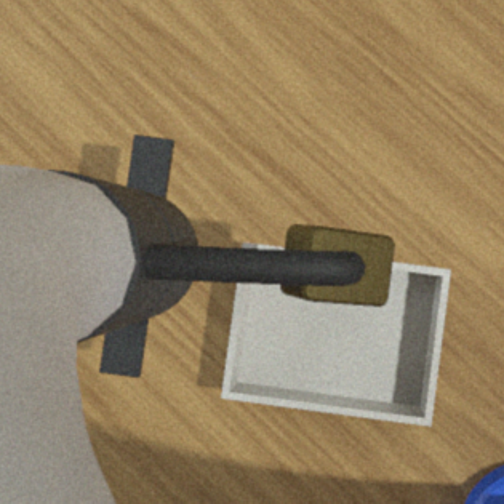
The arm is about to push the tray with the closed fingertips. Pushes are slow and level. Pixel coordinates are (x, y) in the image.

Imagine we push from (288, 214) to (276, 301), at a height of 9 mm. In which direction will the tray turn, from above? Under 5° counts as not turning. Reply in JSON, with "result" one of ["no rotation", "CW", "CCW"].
{"result": "CCW"}
